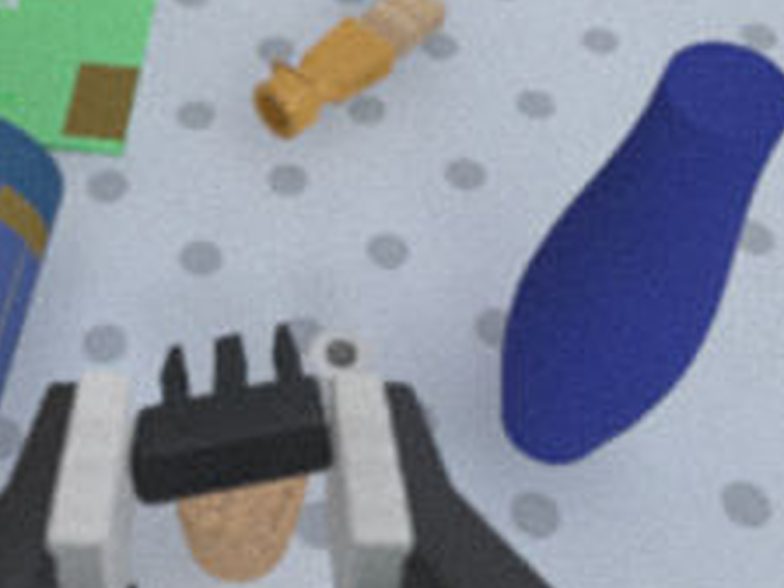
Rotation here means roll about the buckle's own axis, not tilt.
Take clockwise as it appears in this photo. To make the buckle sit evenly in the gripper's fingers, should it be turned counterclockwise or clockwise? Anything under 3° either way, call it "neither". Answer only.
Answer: clockwise
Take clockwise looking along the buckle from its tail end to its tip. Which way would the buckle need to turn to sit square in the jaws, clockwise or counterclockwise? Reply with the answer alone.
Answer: clockwise
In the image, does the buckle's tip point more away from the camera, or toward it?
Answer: away
